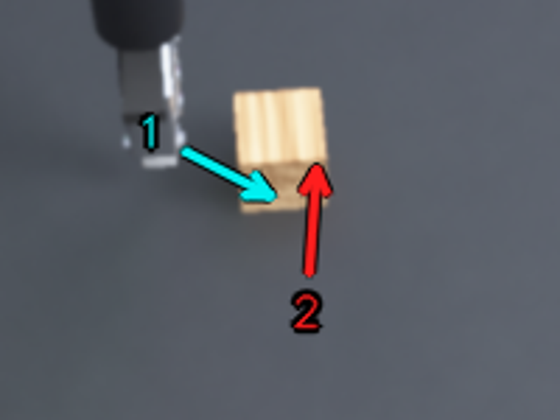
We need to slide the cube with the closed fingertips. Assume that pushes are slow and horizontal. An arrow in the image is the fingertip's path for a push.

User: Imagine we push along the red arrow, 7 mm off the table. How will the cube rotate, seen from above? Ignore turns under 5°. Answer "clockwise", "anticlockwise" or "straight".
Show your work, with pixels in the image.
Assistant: The push goes from [309, 272] to [316, 169].
In the image, it goes mostly up.
The center of mass is at [280, 150]. Projected to the push's height, it's at [280, 162].
The push's line passes right of the center of mass.
Pushing up, right of the center of mass, turns it counterclockwise.
Answer: anticlockwise
